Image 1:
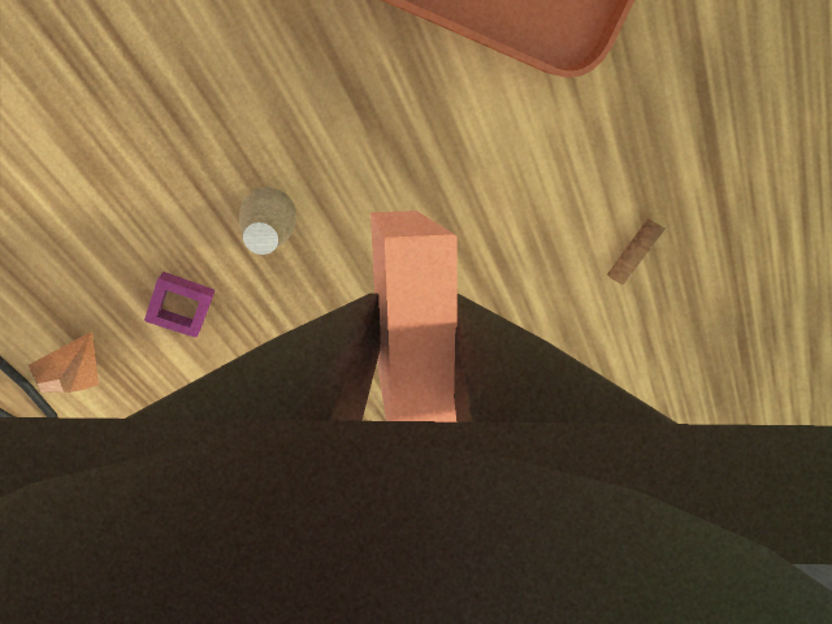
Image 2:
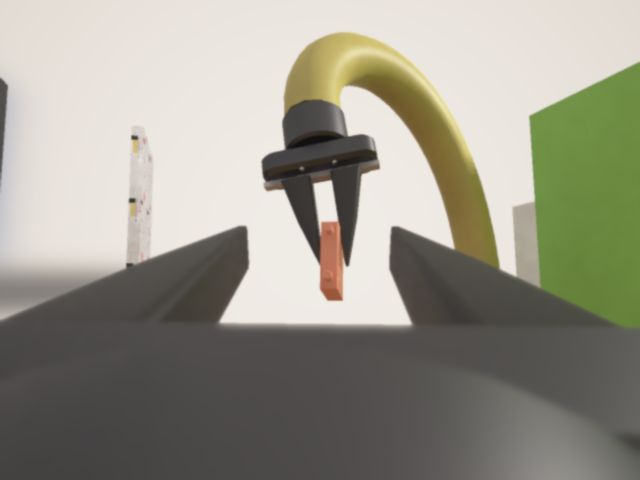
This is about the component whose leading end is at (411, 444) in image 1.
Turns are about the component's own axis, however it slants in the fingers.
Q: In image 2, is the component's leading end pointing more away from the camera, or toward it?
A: toward
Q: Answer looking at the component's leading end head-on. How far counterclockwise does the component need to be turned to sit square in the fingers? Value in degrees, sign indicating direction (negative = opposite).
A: 9
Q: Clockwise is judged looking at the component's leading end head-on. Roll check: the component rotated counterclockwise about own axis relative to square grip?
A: no
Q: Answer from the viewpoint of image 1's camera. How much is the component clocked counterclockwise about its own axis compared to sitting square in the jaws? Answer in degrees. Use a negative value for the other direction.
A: 9
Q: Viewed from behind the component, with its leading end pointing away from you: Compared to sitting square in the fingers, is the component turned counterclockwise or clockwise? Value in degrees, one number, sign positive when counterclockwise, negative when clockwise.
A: 9
